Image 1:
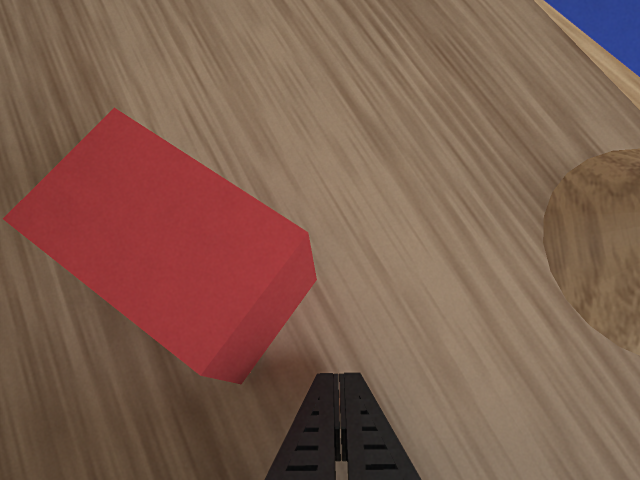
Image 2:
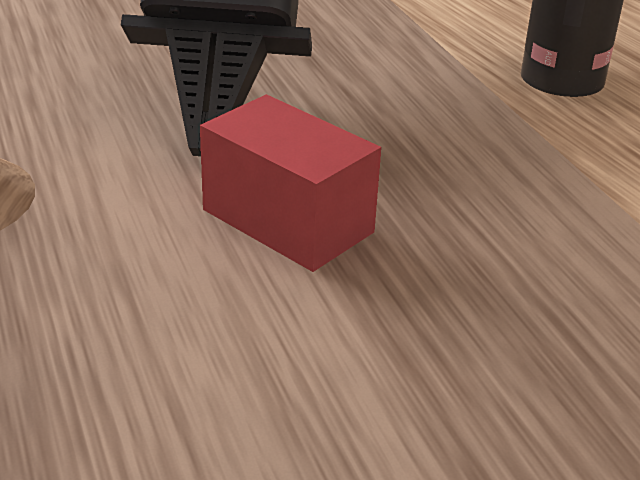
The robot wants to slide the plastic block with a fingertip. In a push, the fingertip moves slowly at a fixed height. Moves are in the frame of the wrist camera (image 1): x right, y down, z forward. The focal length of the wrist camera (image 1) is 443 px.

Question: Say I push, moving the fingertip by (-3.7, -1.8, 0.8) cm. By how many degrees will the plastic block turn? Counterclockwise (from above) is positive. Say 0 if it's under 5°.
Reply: -14
